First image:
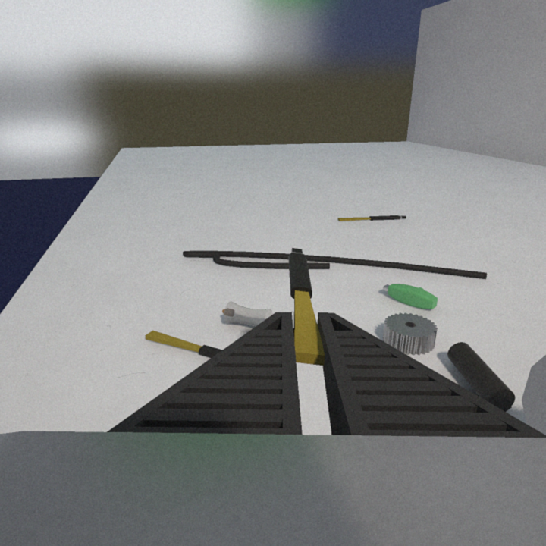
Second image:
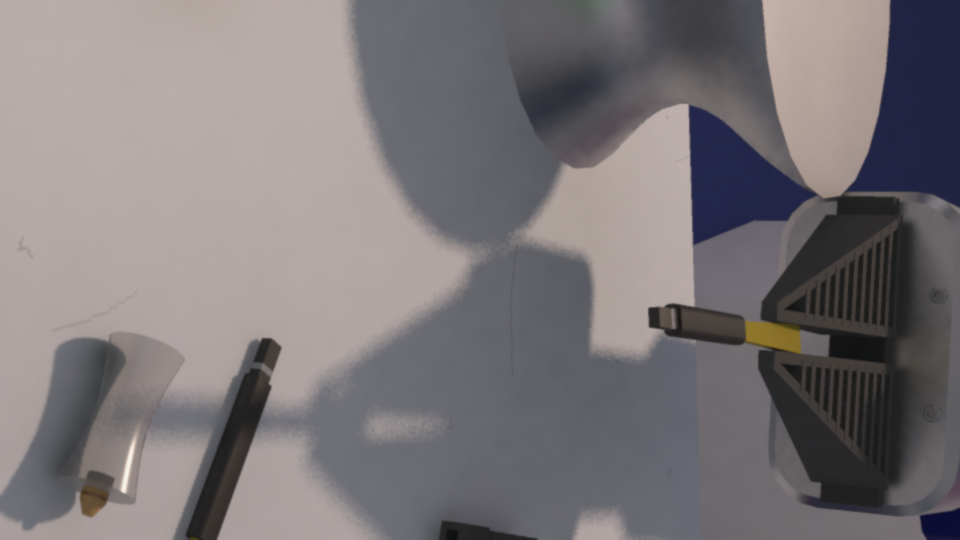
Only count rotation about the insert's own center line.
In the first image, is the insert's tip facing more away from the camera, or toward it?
away
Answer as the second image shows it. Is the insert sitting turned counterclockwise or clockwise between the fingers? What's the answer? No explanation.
counterclockwise
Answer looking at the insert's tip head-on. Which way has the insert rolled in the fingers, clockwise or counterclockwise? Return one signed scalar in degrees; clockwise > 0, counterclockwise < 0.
-7.2
